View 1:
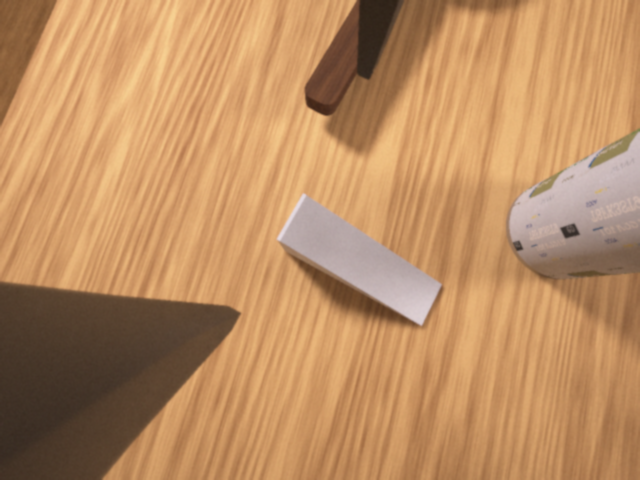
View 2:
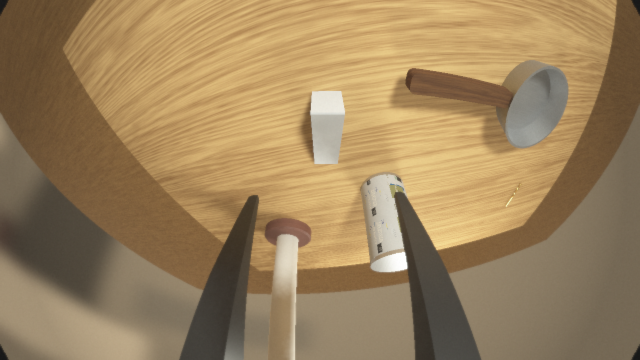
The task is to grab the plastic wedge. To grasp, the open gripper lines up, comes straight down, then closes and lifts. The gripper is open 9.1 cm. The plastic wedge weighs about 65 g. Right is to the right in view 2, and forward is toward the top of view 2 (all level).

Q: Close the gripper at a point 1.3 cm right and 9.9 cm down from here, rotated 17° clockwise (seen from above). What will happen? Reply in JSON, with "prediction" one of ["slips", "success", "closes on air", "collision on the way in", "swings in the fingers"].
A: {"prediction": "success"}
